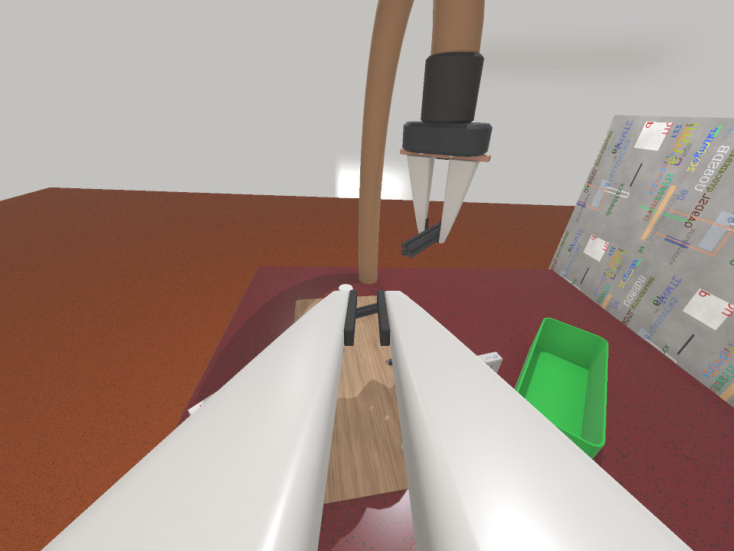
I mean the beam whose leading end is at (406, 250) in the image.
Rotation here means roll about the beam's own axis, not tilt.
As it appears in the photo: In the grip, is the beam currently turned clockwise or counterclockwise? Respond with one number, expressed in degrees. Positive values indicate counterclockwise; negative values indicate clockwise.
4.5
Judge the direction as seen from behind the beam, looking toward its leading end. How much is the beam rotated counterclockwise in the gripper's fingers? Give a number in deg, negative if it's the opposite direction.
-4.5
